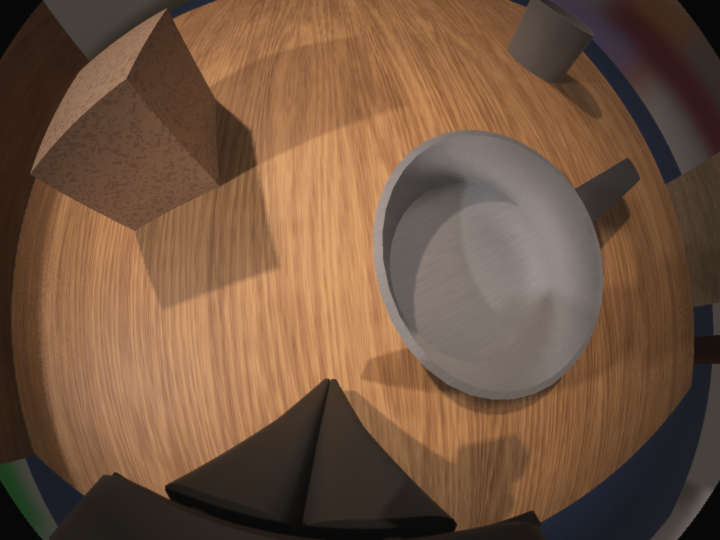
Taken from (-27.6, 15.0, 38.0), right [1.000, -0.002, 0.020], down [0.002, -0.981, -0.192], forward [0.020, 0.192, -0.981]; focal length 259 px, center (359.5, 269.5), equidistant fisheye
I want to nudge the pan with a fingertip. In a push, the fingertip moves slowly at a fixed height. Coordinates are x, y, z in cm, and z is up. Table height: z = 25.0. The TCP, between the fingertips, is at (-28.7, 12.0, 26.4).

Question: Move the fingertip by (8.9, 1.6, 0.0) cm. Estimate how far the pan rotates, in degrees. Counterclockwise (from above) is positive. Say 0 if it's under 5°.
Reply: 29
